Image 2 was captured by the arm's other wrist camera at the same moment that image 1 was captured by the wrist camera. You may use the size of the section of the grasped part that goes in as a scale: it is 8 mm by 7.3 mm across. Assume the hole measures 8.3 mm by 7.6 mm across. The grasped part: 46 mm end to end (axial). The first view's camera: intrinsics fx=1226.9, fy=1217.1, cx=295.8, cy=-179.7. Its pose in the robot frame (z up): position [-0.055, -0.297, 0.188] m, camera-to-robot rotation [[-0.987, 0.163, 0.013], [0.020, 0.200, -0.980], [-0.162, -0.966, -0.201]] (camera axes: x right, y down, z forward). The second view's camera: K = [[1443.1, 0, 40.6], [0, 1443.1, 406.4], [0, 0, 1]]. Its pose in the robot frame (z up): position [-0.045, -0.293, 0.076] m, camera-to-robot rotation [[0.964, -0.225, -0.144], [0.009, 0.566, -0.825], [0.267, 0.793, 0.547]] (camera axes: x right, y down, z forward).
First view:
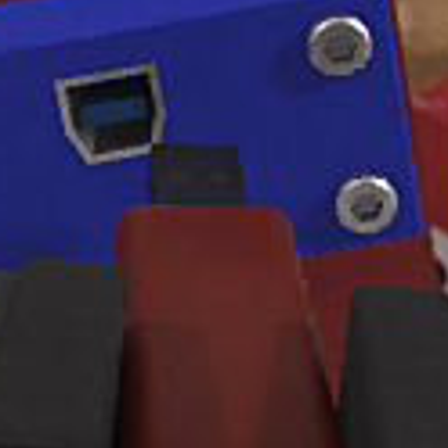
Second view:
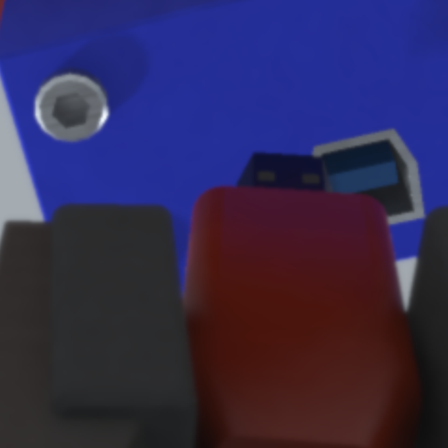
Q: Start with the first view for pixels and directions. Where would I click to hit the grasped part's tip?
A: [190, 177]
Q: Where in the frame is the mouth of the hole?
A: [113, 115]
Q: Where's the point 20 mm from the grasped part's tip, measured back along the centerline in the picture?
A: [207, 319]
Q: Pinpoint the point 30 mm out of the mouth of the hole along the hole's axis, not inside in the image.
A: [87, 285]
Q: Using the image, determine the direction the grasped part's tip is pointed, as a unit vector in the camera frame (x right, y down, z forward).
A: [-0.15, -0.29, 0.95]
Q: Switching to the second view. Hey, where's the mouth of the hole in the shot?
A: [361, 184]
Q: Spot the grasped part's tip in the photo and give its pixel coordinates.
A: [283, 194]
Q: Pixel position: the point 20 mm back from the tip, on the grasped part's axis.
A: [286, 296]
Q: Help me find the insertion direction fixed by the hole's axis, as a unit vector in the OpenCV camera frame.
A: [0.05, -0.58, 0.81]
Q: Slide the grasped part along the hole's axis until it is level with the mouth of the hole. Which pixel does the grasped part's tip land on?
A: [276, 157]
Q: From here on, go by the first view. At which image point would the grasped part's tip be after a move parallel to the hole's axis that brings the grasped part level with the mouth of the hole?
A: [190, 143]
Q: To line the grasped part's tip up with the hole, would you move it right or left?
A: Left
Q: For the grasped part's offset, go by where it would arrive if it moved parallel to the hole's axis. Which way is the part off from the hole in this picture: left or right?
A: right
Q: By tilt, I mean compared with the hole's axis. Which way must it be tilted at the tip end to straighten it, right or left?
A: right
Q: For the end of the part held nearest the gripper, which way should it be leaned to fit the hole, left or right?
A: left
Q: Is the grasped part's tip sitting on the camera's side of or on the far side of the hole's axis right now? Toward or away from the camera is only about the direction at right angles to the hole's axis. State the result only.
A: Far side
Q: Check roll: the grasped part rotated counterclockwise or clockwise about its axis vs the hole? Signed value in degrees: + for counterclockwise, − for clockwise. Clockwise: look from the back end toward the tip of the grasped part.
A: -16
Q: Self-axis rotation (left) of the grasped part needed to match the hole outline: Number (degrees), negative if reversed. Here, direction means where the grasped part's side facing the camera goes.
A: 16
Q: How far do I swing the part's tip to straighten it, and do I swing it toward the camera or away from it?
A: 5°, away from the camera
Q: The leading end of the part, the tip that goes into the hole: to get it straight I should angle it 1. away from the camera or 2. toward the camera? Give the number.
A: 1
